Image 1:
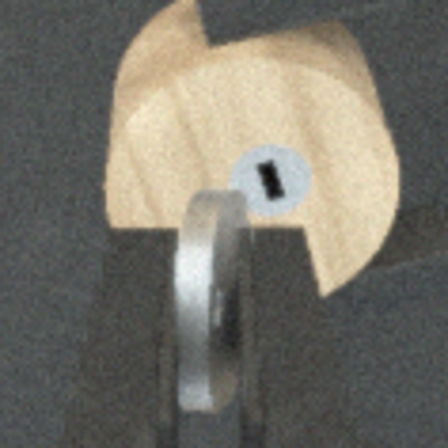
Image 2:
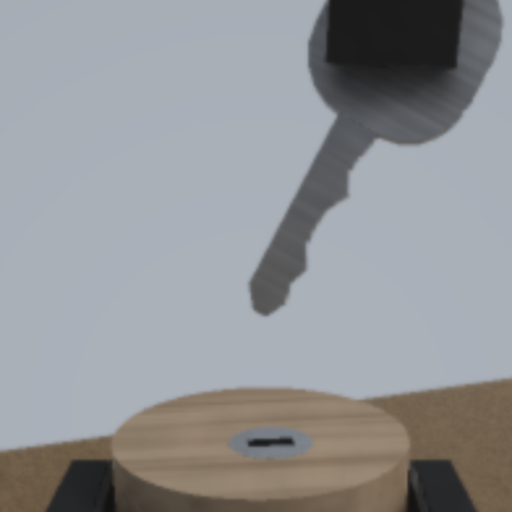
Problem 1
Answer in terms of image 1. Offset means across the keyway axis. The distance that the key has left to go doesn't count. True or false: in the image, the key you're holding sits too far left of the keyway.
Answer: True
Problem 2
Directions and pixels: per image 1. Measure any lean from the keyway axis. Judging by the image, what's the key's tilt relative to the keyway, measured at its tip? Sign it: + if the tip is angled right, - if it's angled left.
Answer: 9°
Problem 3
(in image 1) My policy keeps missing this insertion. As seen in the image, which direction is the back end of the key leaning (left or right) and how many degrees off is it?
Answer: Left, 9 degrees
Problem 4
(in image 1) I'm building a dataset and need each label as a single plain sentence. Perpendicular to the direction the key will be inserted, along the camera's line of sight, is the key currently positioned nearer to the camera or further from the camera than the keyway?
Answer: It is positioned further from the camera.
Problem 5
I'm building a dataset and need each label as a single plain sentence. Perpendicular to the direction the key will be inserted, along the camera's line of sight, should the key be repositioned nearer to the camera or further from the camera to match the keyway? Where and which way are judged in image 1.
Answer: It should be repositioned nearer to the camera.
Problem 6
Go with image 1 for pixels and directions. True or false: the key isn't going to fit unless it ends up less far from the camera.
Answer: True
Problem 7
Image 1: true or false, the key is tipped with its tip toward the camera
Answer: false
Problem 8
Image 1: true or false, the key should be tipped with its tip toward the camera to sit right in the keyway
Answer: true
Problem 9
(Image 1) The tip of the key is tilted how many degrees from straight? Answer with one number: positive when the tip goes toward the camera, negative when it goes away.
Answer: -28°
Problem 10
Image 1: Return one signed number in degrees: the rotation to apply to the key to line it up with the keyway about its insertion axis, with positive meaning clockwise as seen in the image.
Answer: -18
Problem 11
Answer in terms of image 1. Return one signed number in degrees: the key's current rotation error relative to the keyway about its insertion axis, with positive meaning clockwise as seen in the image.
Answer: 18
